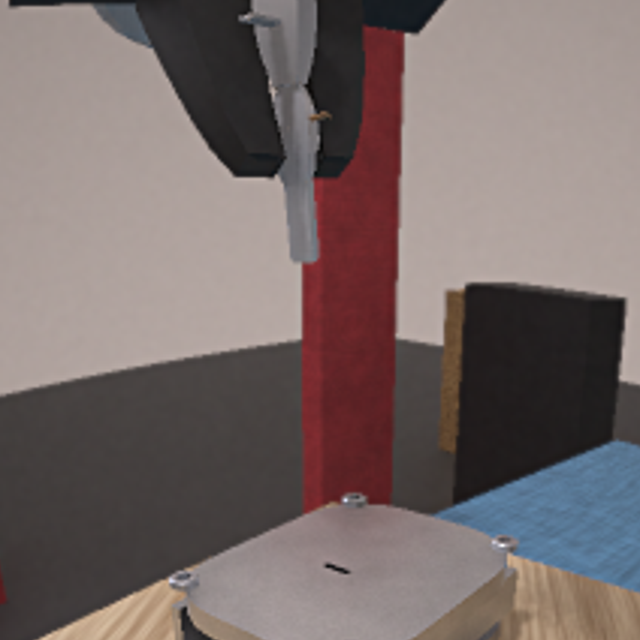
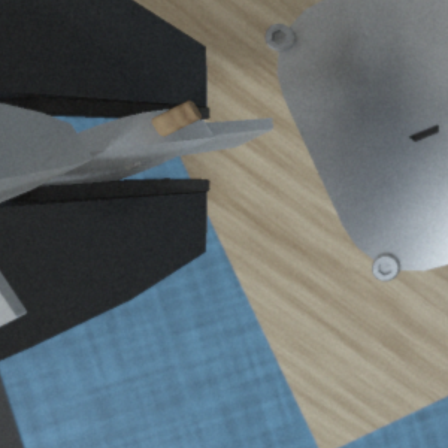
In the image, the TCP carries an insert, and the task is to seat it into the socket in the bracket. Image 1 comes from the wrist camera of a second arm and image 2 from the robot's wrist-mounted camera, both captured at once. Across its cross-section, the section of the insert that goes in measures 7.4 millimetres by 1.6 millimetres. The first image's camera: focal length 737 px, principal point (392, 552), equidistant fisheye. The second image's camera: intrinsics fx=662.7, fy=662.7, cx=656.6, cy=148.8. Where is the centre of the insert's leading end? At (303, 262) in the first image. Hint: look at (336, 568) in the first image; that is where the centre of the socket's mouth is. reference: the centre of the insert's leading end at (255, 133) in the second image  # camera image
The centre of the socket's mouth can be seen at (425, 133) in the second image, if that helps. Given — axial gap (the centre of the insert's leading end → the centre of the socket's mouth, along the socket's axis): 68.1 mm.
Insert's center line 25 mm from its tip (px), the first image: (294, 150)
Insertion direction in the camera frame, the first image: [-0.03, 0.90, 0.43]
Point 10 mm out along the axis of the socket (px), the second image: (417, 132)
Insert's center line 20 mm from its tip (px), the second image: (177, 142)
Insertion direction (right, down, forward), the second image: [-0.17, 0.00, 0.99]
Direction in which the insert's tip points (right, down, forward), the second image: [-0.13, -0.08, 0.99]
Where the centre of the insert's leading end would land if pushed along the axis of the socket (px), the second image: (372, 139)
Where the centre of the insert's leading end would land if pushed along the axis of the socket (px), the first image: (306, 549)
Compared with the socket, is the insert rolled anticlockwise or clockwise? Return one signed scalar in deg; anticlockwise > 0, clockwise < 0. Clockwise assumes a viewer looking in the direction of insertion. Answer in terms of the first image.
4
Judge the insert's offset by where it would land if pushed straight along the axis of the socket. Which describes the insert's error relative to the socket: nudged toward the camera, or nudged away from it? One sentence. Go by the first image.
It's nudged away from the camera.
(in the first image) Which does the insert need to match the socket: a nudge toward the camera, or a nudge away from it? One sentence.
It needs a nudge toward the camera.
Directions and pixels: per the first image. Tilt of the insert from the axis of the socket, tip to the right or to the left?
Right
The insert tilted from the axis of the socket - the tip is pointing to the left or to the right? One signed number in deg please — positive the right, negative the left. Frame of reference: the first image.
5
